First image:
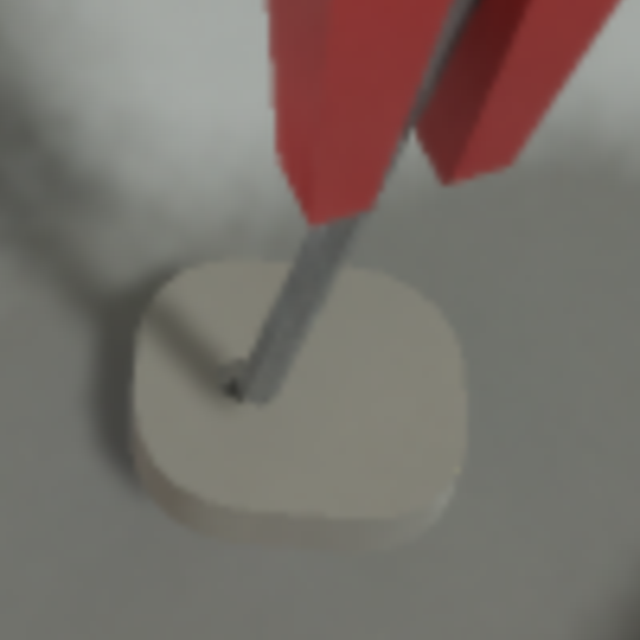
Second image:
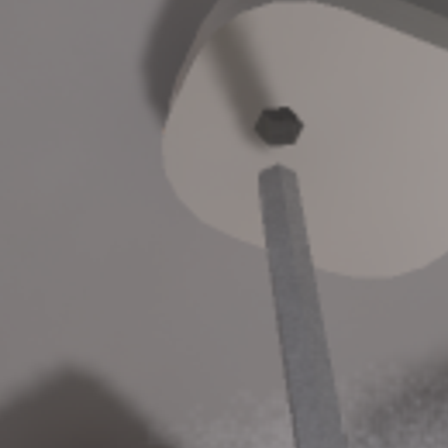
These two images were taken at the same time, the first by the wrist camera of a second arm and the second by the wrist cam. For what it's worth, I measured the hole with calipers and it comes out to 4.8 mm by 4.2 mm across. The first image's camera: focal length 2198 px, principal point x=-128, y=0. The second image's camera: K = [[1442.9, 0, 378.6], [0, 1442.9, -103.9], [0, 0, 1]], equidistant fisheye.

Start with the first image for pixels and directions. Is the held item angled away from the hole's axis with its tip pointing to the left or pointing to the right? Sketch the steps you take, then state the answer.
Tip at x=255, y=390
20 mm back along its center line: x=311, y=279
If it were straight, that would be at x=278, y=274
The difference has a component of 33.4 px to the right
At about 11.73 px/mm, that's 33.4 / 11.73 = 2.8 mm
Its tail end leans asin(2.8 / 20) = 8° that way, so its tip points to the left
Answer: Left
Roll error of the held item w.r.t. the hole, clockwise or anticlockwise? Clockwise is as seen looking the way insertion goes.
Anticlockwise
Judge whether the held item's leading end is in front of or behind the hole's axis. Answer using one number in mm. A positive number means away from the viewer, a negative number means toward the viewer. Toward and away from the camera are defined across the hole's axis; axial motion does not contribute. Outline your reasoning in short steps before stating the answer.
The first image: tip at x=255, y=390, hole at x=238, y=379
The second image: tip at x=276, y=178, hole at x=279, y=127
Let g be the gap along the axis, d the offset away from the first image's camera, and s the offset to the right in the first image
s ≈ 1.7 mm
In the first image it looks -0.6 mm out along the axis: 0.51 g + 0.86 d - 0.01 s = -0.6
In the second image it looks 4.8 mm out along the axis: 0.52 g - 0.75 d + 0.41 s = 4.8
Solving: g = 3.7 mm, d = -2.9 mm
Answer: -2.9
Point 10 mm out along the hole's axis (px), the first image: x=248, y=325
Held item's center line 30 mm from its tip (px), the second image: x=314, y=410
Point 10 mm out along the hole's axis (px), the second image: x=274, y=186
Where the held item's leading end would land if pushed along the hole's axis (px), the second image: x=278, y=157
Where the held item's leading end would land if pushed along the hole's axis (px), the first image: x=252, y=409
